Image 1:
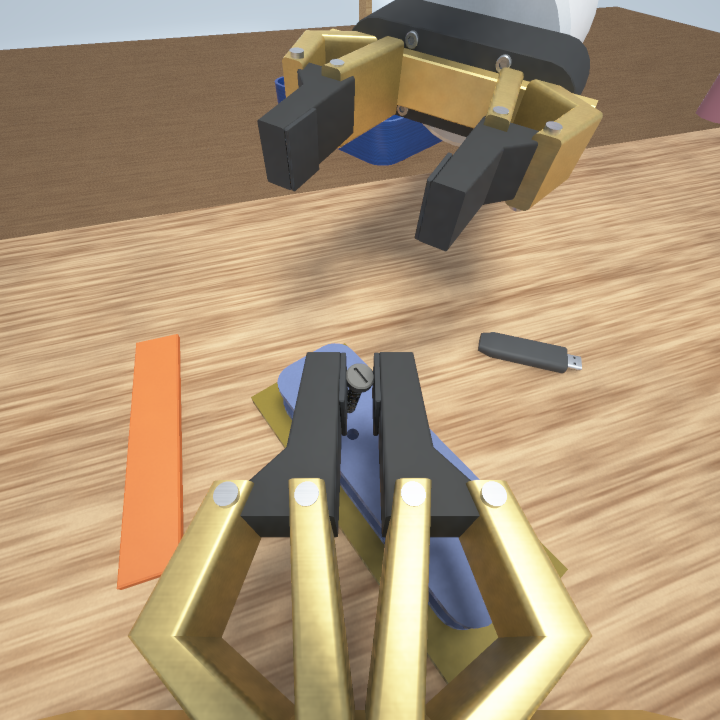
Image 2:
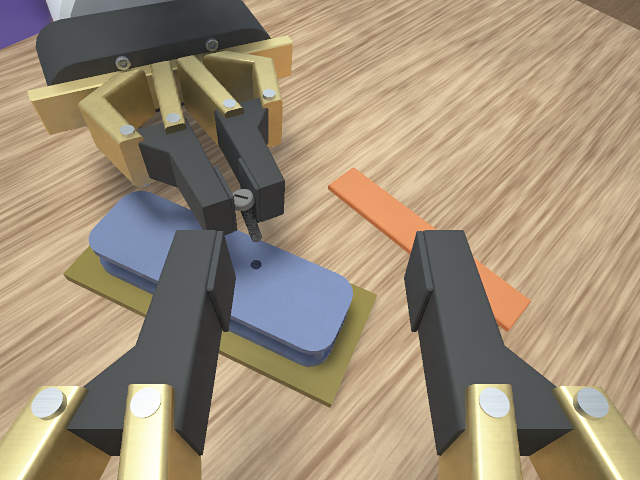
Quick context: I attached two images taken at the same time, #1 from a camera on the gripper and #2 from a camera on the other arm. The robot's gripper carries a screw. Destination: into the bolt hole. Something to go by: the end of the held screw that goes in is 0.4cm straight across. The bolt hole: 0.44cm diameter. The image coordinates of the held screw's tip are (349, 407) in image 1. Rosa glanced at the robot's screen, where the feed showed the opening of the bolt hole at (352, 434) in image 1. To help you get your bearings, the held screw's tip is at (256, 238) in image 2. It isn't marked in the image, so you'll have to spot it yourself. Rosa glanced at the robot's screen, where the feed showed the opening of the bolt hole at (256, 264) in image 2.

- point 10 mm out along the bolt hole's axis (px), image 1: (352, 420)
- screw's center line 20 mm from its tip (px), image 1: (359, 379)
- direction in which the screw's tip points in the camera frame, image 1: [-0.16, 0.49, 0.86]
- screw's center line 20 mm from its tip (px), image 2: (242, 201)
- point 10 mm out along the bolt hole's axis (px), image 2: (255, 251)
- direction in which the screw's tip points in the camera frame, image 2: [0.11, 0.59, 0.80]
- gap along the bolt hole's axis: 18 mm
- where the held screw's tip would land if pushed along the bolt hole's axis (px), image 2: (258, 263)
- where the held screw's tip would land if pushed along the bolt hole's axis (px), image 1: (350, 434)
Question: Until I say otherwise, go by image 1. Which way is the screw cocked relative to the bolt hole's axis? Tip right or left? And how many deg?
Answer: left, 9 degrees
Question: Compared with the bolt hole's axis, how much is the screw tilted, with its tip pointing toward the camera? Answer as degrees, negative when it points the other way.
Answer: -9
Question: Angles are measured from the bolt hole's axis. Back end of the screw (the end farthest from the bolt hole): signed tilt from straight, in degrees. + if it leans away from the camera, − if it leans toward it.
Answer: -9°
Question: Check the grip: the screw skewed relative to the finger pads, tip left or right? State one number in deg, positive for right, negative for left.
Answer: -9
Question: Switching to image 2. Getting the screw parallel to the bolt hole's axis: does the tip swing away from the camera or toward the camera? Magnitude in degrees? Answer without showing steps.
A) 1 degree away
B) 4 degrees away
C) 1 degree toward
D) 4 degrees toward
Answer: B
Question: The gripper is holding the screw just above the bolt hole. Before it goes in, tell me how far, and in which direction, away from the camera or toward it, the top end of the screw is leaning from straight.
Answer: 4 degrees, away from the camera
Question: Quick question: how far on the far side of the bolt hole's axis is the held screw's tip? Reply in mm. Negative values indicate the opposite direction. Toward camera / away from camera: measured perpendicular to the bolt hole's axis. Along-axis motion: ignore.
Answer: 0
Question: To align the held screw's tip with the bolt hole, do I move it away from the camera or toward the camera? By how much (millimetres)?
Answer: 0 mm
